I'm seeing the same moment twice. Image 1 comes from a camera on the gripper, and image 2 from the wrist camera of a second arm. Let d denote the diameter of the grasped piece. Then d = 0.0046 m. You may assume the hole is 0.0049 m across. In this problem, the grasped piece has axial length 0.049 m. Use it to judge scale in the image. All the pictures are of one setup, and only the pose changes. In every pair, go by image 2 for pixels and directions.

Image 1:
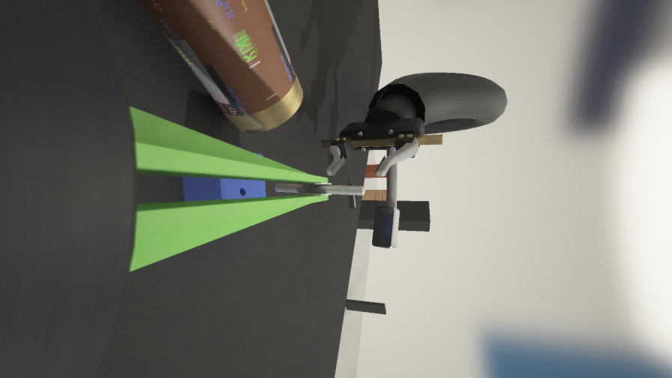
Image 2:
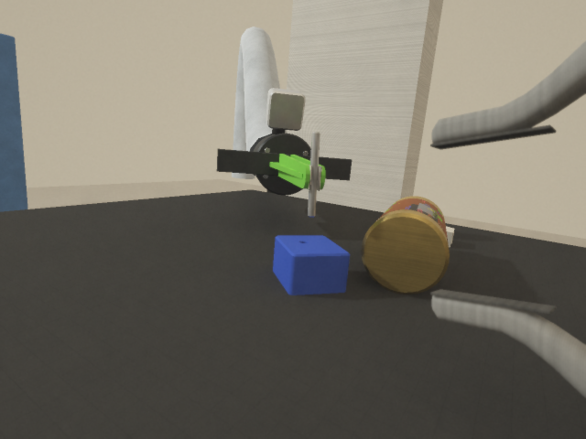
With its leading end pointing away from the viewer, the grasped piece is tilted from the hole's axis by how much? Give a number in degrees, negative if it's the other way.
0
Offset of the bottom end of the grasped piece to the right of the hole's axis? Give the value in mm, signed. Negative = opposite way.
3.1
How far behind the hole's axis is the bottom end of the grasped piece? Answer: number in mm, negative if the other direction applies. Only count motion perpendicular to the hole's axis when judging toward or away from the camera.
-4.4
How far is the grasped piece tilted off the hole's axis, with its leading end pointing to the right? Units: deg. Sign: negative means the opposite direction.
2

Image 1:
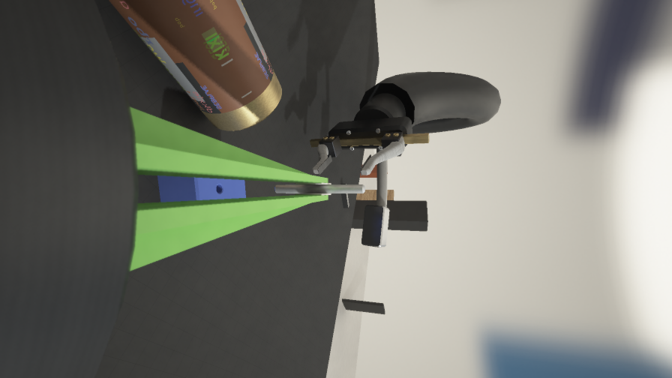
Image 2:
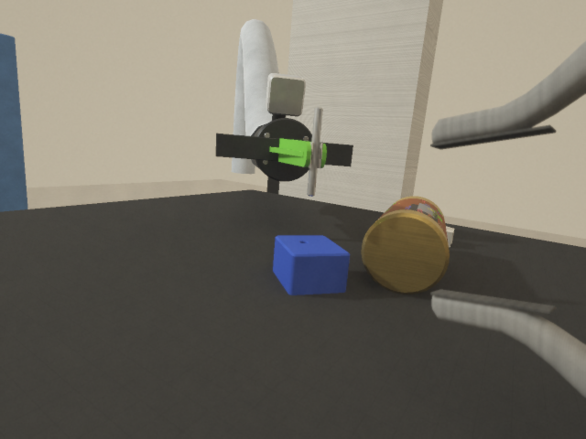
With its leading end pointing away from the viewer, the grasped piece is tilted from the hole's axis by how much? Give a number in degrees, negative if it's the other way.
0
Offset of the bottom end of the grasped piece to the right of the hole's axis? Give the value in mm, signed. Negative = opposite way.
1.6
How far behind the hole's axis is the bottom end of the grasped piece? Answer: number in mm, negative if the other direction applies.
-7.4
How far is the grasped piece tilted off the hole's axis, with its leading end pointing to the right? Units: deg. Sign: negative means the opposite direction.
0

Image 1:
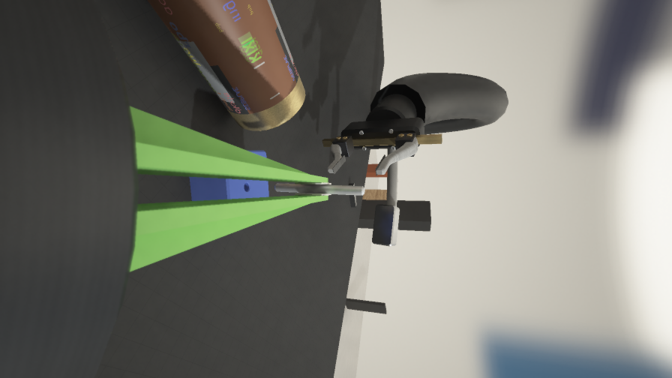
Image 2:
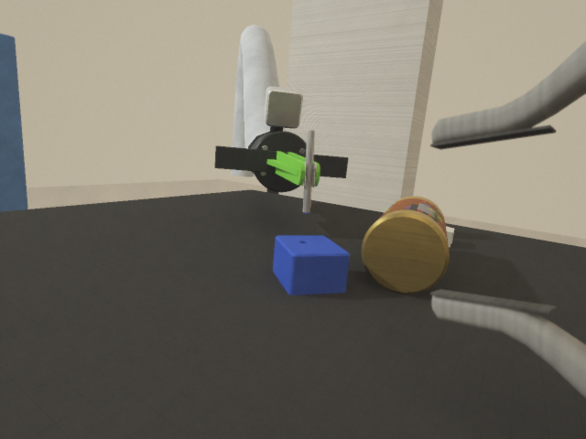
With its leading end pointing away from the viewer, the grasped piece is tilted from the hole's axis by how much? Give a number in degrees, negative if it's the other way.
-1
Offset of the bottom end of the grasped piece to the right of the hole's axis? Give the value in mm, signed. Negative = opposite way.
0.0
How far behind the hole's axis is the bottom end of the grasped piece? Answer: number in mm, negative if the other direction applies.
-0.1
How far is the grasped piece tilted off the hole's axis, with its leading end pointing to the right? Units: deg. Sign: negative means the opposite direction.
2

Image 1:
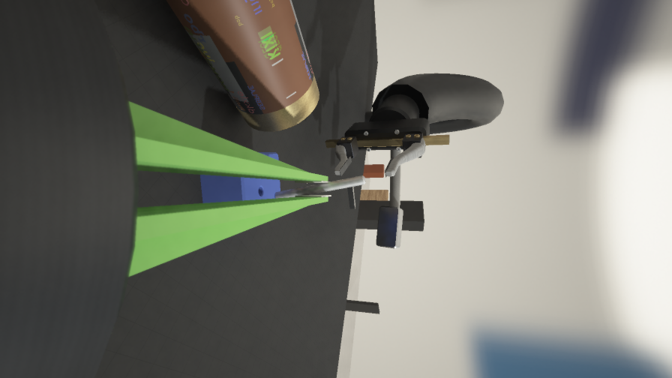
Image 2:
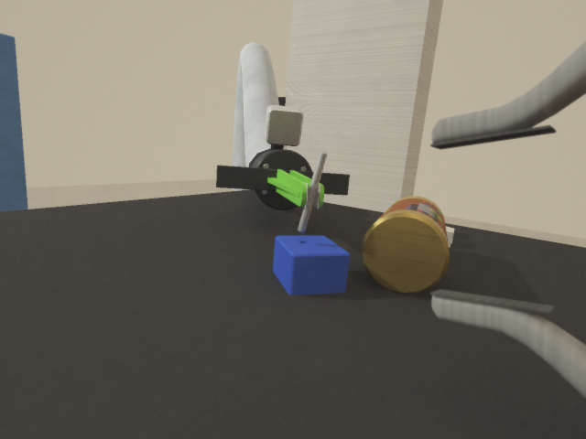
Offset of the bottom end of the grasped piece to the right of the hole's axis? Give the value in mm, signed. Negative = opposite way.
-2.3
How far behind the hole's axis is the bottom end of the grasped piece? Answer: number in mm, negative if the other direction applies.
-3.4
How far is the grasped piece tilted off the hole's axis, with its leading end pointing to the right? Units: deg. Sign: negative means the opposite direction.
-11

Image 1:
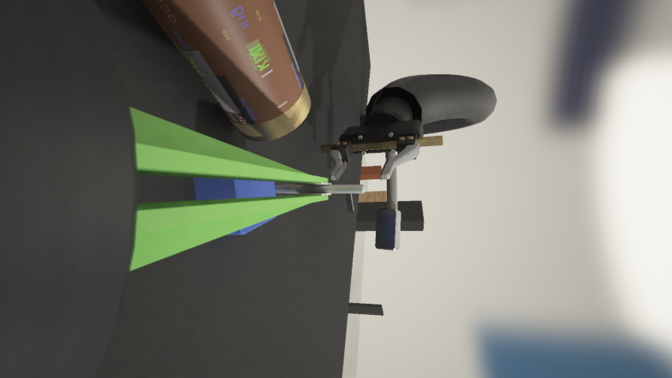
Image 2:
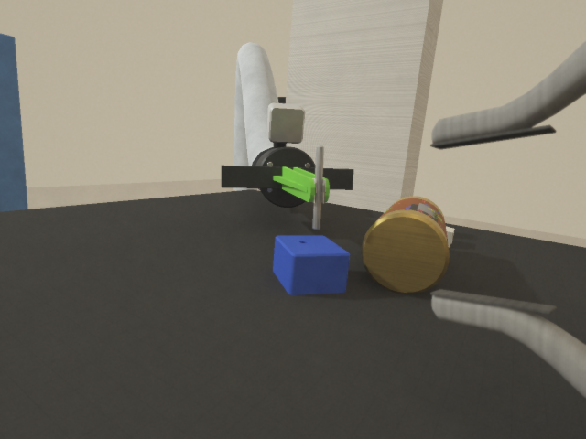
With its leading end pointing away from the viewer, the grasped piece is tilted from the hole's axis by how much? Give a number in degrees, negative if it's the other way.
-1
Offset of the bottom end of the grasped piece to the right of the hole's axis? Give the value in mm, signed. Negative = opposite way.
6.8
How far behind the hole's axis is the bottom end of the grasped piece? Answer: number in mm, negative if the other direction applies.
-2.7
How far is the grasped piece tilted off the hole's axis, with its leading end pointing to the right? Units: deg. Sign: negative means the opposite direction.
3
